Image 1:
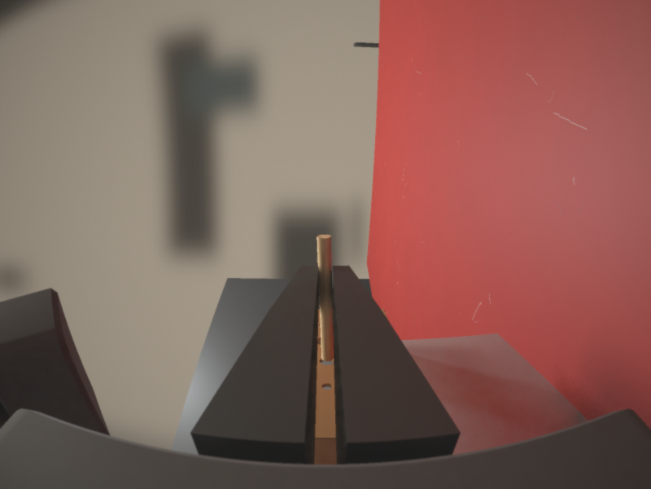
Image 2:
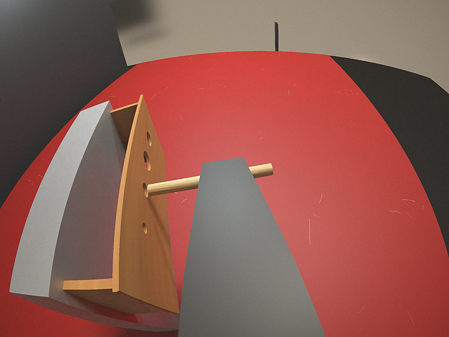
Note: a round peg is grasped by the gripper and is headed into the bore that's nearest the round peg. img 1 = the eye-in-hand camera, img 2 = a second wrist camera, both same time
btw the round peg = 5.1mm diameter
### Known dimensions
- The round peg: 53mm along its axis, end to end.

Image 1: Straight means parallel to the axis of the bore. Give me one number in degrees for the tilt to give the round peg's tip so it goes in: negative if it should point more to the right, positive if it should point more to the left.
+2°
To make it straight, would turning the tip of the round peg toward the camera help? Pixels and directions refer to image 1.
Yes
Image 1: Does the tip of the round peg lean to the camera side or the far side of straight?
It leans to the far side, by 6°.
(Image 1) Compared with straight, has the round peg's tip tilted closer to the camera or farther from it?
Farther from the camera.
